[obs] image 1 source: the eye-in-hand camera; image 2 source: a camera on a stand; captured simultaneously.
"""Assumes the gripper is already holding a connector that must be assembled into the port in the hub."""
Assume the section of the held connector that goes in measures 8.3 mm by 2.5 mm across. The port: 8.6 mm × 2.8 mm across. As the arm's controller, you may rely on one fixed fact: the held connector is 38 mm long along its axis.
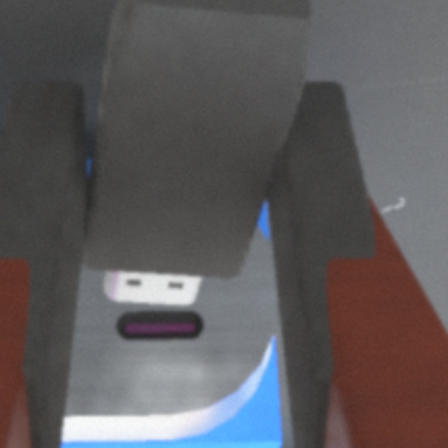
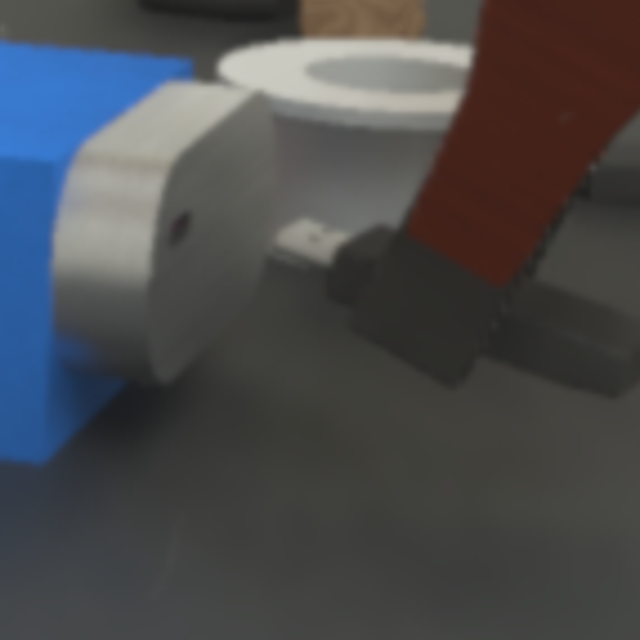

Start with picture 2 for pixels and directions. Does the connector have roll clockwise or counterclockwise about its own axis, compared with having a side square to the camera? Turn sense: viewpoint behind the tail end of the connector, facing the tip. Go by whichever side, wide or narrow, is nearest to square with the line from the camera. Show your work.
Across its tip, its midline runs from (284, 246) to (290, 223)
Square to the camera, that would run from (283, 246) to (292, 223)
So it's rolled about 17° counterclockwise
Final answer: counterclockwise
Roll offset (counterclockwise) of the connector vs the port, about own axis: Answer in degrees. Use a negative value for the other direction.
-1
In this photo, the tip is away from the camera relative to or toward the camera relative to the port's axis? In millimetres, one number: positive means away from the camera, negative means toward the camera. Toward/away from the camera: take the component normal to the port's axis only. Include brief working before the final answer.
Picture 2: tip at (287, 235), port at (179, 229)
Picture 1: tip at (150, 291), port at (160, 325)
Let g be the gap along the axis, d the offset away from picture 2's camera, and s the offset downward in picture 2
s ≈ -0.5 mm
In picture 2 it looks 10.9 mm out along the axis: 0.97 g + 0.24 d = 10.9
In picture 1 it looks -0.8 mm across the axis (right is positive): -0.96 d + 0.28 s = -0.8
Solving: g = 11.1 mm, d = 0.7 mm
Final answer: 0.7
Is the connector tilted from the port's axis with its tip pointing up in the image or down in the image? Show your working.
Tip at (287, 235)
30 mm back along its center line: (563, 337)
If it were straight, that would be at (583, 266)
The difference has a component of 72.5 px down in the image
At about 10.23 px/mm, that's 72.5 / 10.23 = 7.1 mm
Its tail end leans asin(7.1 / 30) = 14° that way, so its tip points up in the image
Final answer: up
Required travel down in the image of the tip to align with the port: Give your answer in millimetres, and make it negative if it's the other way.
0.5
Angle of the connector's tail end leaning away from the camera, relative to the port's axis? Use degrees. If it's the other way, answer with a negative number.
-5
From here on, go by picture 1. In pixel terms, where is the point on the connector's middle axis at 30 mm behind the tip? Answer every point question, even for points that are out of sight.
(203, 66)
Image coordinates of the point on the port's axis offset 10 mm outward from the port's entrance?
(158, 291)
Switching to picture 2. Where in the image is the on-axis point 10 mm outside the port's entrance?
(275, 239)
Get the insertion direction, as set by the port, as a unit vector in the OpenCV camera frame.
[-0.96, -0.07, 0.27]
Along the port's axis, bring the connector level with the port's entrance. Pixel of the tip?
(181, 224)
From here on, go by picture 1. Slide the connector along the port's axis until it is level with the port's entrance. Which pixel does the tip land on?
(152, 329)
